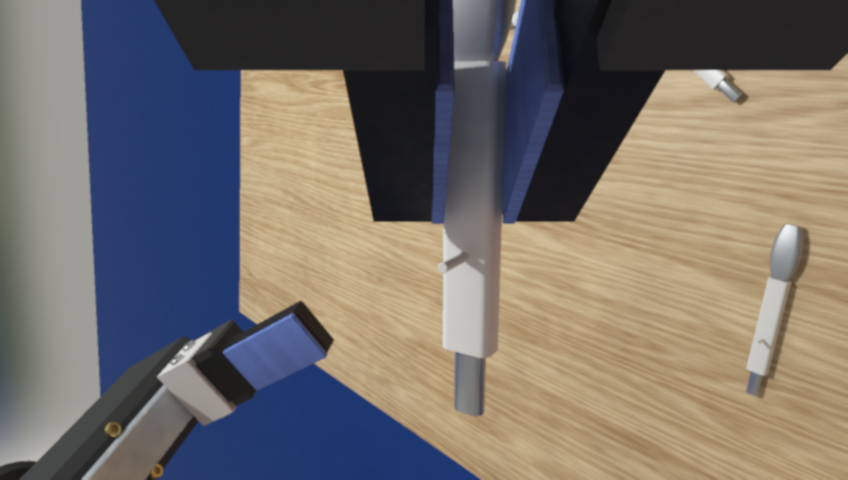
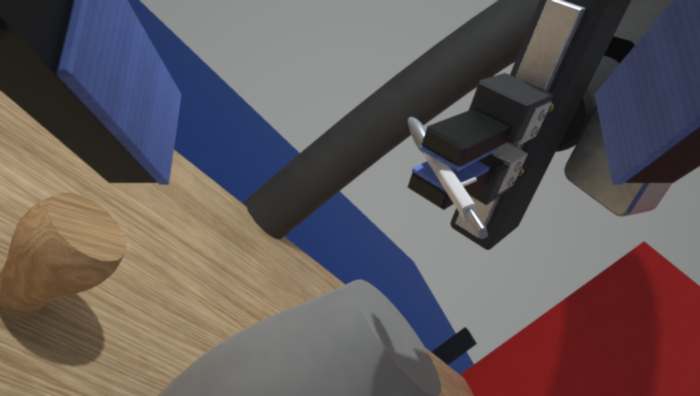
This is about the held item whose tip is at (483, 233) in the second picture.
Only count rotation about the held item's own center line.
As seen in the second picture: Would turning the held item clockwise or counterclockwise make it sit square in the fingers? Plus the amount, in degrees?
clockwise, 31 deg

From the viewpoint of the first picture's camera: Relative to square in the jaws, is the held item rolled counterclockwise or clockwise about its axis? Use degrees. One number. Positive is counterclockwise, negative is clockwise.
-31

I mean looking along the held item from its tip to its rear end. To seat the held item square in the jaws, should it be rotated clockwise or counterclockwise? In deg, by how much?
clockwise, 31 deg
